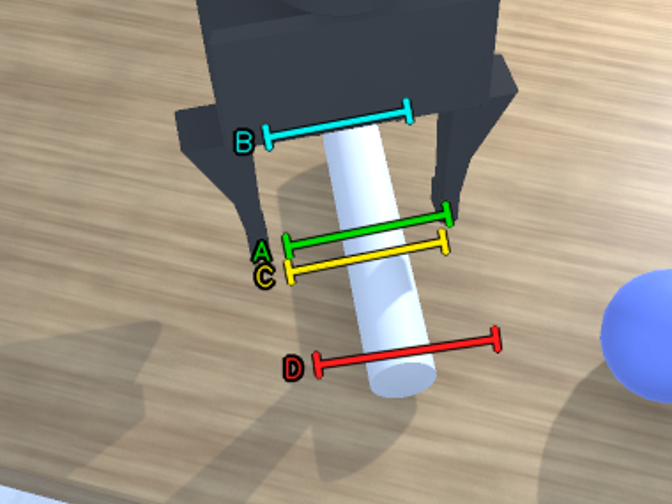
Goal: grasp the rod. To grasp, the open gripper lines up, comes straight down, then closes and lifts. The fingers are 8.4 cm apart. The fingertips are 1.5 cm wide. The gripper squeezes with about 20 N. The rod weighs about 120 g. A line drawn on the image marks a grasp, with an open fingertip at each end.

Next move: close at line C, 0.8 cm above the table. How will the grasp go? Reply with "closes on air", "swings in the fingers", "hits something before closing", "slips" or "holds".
holds
